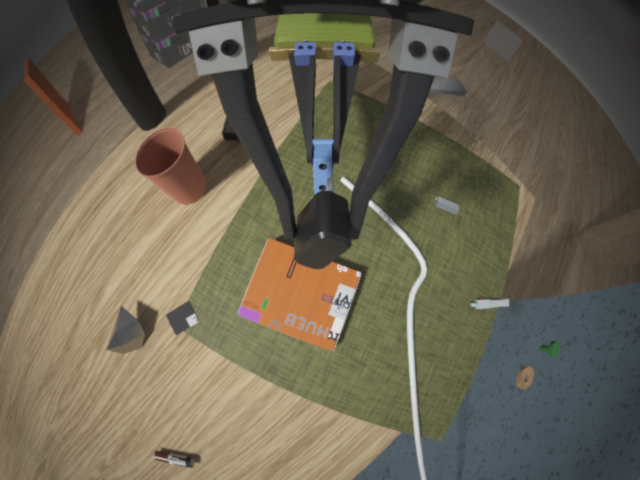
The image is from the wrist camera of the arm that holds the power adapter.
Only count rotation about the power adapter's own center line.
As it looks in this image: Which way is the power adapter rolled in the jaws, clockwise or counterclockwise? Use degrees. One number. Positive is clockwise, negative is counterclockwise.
31
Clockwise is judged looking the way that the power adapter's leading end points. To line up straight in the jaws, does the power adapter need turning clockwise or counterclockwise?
counterclockwise
